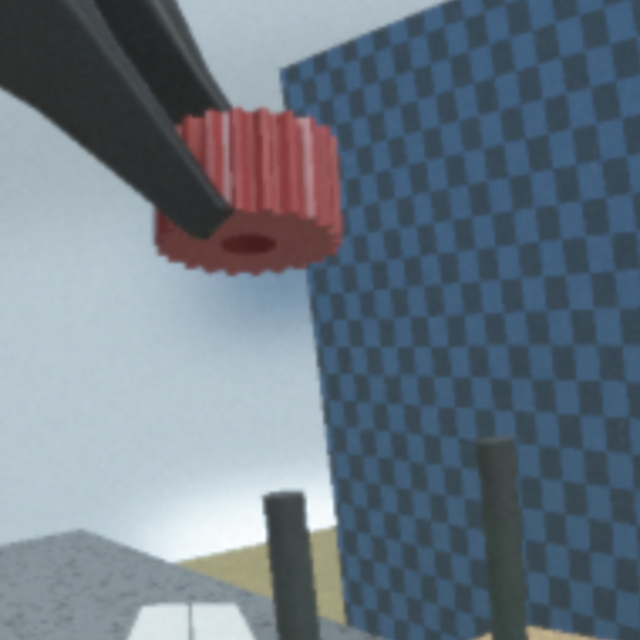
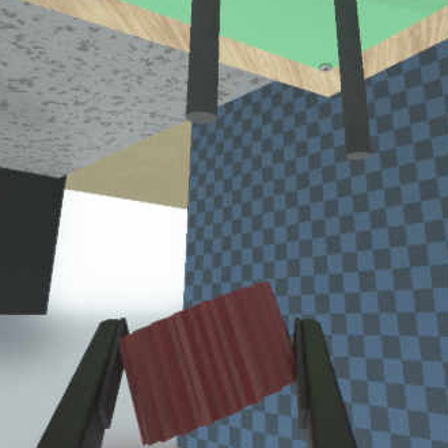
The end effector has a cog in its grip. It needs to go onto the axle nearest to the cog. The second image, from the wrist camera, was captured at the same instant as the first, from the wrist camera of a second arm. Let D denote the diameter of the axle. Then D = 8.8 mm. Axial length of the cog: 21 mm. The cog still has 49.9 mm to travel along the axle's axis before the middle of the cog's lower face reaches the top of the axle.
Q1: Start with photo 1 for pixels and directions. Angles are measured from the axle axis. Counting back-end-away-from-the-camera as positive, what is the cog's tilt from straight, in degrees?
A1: 20 degrees
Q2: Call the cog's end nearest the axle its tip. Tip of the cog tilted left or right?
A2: Left
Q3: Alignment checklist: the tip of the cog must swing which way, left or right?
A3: right
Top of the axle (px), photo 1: (283, 494)
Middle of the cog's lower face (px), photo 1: (248, 244)
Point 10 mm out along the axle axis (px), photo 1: (277, 444)
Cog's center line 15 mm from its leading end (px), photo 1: (246, 175)
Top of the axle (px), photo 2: (201, 117)
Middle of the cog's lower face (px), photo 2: (196, 311)
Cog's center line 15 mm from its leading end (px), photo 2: (216, 377)
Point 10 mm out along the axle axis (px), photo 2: (200, 152)
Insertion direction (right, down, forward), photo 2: [-0.01, -0.92, 0.39]
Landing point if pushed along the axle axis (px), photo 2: (203, 116)
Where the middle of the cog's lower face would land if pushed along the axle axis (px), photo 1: (278, 493)
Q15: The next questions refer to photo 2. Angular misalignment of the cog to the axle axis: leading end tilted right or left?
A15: Left
